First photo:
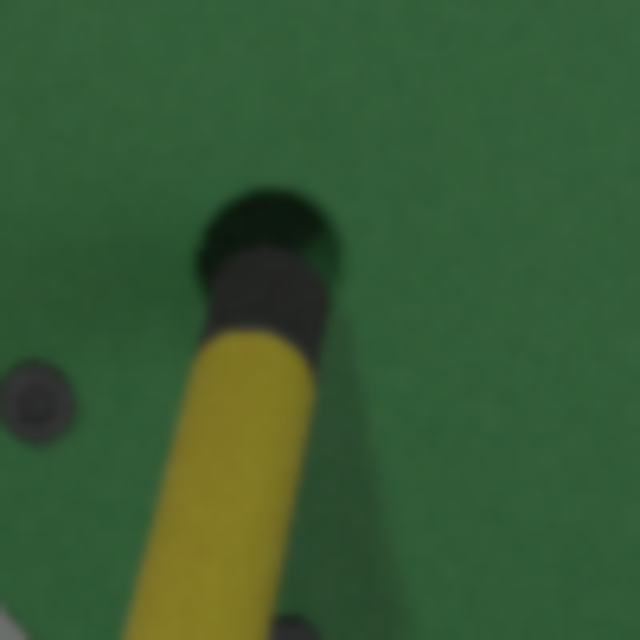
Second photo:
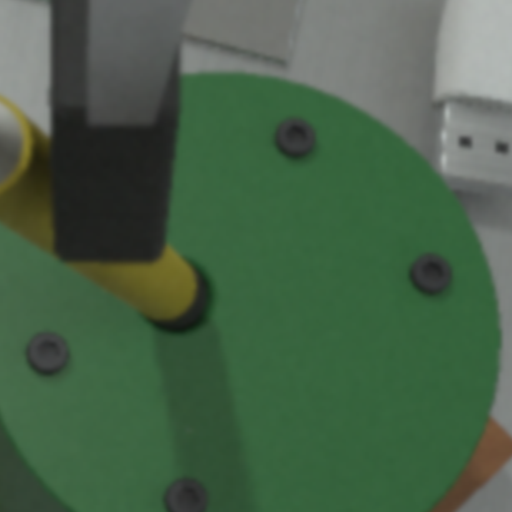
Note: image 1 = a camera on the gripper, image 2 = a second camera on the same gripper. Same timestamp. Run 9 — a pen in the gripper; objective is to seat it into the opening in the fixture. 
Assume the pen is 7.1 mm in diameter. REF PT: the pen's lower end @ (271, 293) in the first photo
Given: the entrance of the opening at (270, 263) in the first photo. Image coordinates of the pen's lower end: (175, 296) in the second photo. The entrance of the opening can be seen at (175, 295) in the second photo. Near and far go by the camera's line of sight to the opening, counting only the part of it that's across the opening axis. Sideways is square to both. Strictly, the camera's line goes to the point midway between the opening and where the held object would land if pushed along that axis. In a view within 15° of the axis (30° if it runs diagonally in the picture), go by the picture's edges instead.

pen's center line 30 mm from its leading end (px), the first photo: (212, 563)
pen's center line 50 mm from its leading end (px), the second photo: (105, 242)
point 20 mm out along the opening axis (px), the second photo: (205, 234)
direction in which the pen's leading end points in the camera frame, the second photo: [0.17, 0.11, 0.98]
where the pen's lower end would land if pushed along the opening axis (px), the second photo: (171, 304)
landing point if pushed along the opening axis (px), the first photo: (263, 281)
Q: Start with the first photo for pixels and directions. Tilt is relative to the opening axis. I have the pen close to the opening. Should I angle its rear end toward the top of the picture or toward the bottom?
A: Top
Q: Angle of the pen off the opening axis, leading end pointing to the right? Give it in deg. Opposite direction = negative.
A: 16
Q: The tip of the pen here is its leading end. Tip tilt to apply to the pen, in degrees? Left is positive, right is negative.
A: +16°
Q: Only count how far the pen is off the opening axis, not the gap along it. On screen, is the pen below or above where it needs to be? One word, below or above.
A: below
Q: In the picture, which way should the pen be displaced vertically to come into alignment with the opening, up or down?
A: Up
